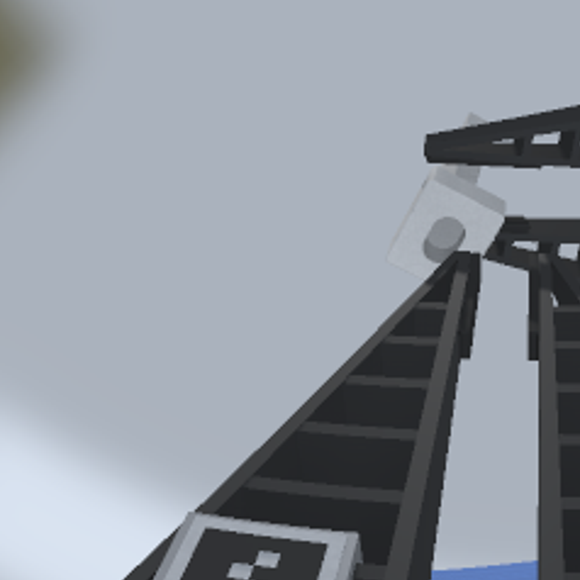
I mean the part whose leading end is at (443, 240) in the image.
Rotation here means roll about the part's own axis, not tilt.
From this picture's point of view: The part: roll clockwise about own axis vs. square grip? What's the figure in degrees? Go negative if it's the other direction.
+19
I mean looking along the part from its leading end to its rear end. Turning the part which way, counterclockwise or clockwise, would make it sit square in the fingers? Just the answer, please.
Counterclockwise
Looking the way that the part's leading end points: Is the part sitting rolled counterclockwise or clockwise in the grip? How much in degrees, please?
19 degrees counterclockwise
